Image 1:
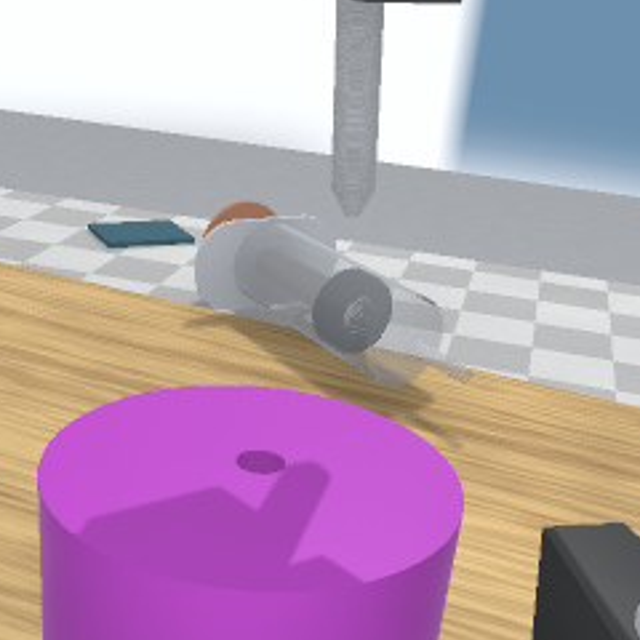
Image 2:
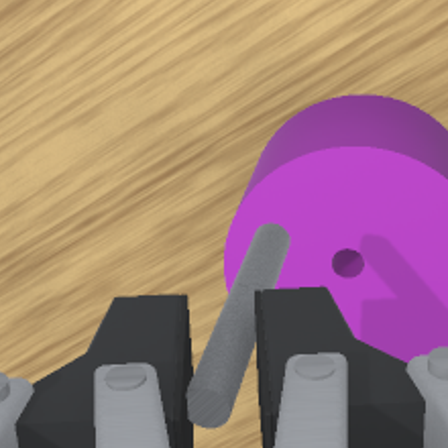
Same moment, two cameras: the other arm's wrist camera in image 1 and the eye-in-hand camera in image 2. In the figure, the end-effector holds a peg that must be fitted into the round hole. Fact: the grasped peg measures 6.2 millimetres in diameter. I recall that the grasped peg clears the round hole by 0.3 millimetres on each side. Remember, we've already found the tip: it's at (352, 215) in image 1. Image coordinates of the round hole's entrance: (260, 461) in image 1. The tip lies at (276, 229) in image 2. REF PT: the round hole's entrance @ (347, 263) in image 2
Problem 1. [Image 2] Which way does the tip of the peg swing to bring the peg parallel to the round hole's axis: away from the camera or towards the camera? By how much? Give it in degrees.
away, 4°
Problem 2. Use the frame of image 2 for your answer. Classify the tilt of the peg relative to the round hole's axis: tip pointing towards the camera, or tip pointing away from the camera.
towards
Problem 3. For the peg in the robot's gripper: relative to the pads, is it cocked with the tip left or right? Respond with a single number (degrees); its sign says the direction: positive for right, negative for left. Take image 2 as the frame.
14
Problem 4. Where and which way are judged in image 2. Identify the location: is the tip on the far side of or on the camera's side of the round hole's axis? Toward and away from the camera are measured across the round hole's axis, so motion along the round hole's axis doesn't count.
camera's side
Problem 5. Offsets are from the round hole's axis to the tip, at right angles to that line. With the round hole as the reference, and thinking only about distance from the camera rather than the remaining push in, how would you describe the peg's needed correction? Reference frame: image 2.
Further from the camera
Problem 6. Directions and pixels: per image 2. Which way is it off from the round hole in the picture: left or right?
Left
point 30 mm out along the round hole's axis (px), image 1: (279, 243)
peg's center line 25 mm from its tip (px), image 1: (359, 21)
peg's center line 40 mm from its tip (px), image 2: (222, 368)
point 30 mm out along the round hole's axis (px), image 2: (339, 337)
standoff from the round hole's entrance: 29.0 mm
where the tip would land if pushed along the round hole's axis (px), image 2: (294, 171)
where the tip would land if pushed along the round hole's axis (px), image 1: (330, 404)
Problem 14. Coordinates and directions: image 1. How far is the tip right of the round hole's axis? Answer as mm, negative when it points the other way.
9.1
